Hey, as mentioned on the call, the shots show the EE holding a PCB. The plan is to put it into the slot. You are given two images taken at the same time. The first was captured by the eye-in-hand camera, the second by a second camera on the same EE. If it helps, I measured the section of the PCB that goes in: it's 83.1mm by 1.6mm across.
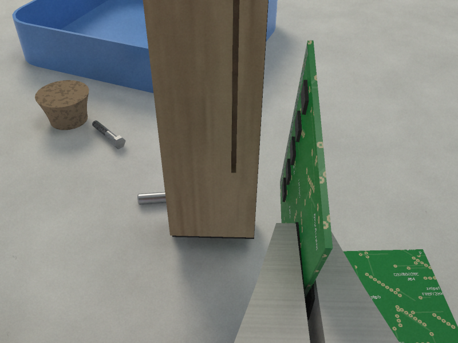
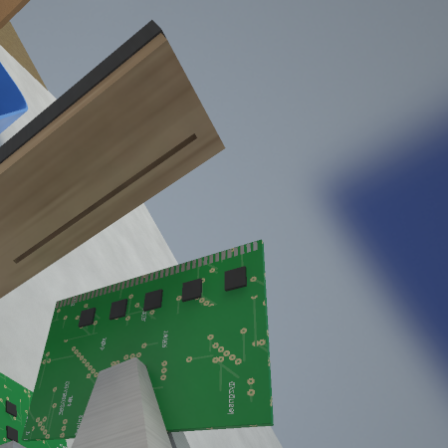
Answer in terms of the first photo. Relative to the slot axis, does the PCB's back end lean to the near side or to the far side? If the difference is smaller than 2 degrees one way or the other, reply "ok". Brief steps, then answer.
Leading end at (292, 126)
30 mm back along its center line: (297, 203)
If it were straight, that would be at (300, 183)
The difference has a component of 23.9 px to the far side
At about 2.33 px/mm, that's 23.9 / 2.33 = 10.3 mm
Its back end leans asin(10.3 / 30) = 20° that way, so its leading end points to the near side
Final answer: far side
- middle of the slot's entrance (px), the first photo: (234, 93)
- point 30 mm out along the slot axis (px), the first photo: (233, 138)
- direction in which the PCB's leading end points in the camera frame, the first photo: [0.02, -0.87, 0.49]
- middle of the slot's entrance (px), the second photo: (97, 204)
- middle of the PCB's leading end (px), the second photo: (144, 275)
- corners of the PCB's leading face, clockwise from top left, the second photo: (60, 300), (255, 240), (257, 243), (62, 302)
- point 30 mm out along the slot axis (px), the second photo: (108, 251)
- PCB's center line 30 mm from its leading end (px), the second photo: (135, 346)
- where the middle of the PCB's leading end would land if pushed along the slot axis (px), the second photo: (131, 235)
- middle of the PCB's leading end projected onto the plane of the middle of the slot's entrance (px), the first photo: (287, 88)
